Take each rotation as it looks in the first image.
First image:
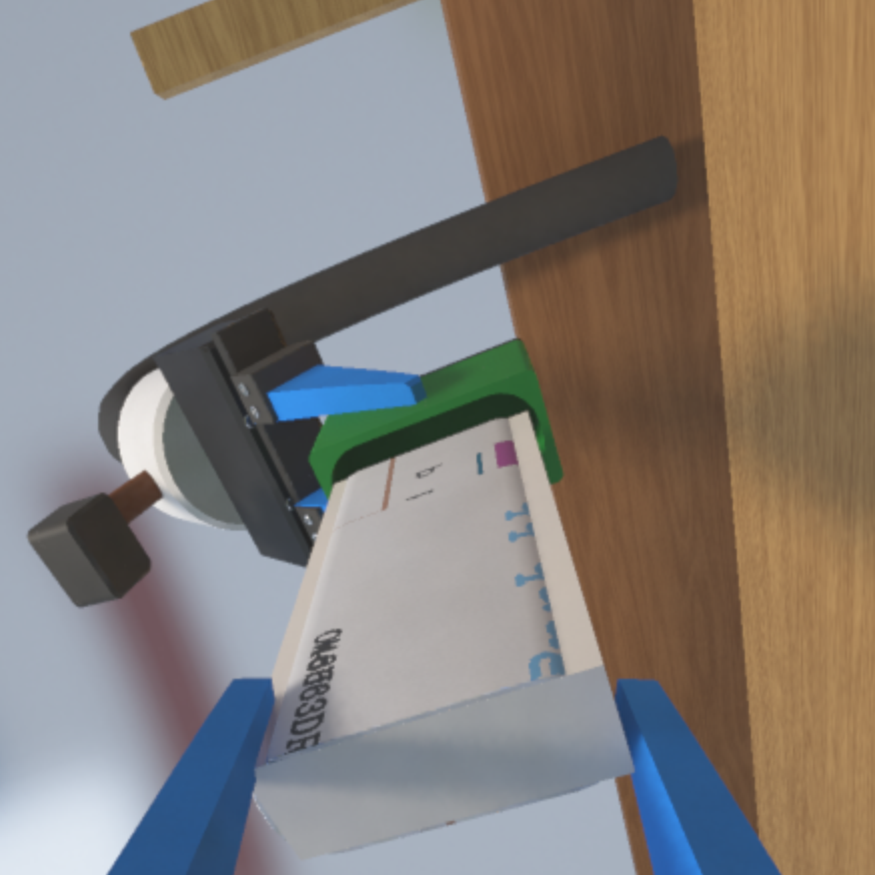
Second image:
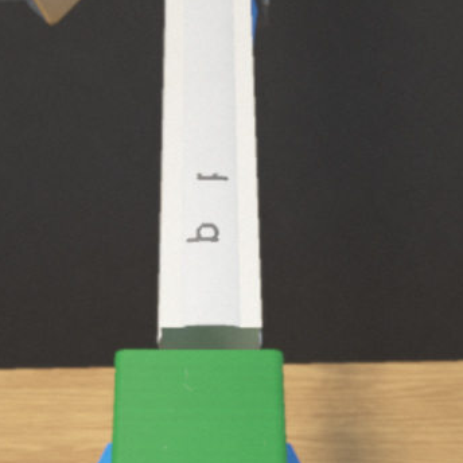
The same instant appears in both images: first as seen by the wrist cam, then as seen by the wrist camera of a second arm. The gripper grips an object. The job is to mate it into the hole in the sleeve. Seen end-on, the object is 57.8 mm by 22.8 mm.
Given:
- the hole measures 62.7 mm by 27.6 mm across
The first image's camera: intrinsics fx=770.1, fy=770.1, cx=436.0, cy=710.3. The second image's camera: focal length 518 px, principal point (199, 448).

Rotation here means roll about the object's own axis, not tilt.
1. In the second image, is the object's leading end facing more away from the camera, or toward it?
toward
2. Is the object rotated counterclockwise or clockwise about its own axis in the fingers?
counterclockwise
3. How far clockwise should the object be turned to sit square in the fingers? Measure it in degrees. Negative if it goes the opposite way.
+21
